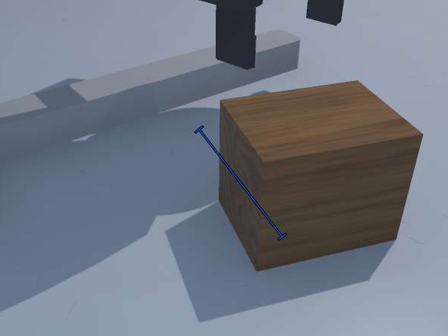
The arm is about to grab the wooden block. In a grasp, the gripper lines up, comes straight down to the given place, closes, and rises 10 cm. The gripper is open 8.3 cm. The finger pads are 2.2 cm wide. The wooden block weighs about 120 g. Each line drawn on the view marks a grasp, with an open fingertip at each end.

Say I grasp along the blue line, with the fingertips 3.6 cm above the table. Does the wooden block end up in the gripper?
Yes.
